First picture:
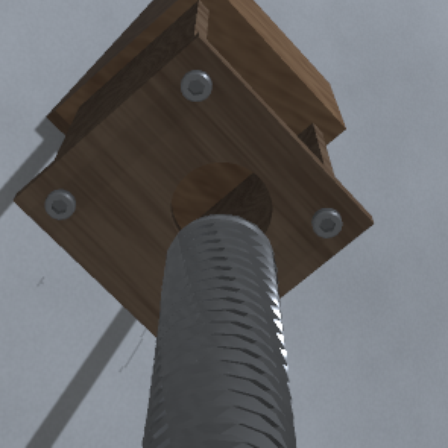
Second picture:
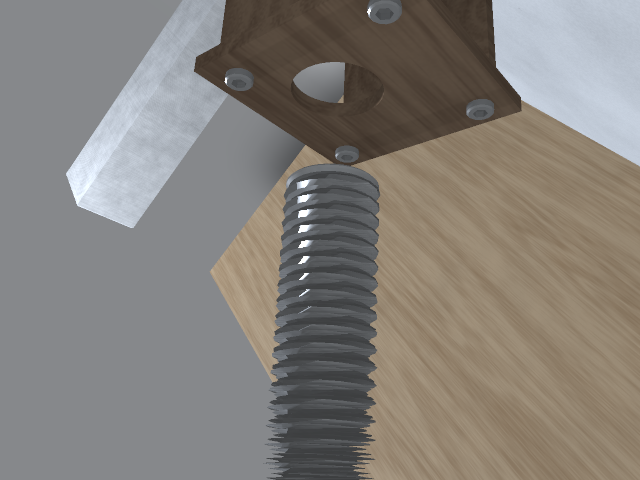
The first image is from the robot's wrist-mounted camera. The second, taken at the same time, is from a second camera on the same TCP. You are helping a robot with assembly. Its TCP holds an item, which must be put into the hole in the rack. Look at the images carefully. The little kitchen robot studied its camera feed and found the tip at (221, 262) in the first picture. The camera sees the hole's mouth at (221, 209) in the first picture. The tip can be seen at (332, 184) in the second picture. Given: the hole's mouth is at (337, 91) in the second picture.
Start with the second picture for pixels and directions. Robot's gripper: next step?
It's lined up and straight, so guide it straight in.
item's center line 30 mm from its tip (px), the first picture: (219, 386)
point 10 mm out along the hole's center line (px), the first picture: (221, 237)
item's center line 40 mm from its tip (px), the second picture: (320, 436)
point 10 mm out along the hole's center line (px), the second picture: (334, 141)
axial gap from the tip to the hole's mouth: 18.2 mm
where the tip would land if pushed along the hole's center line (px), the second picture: (337, 91)
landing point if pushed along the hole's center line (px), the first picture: (221, 209)
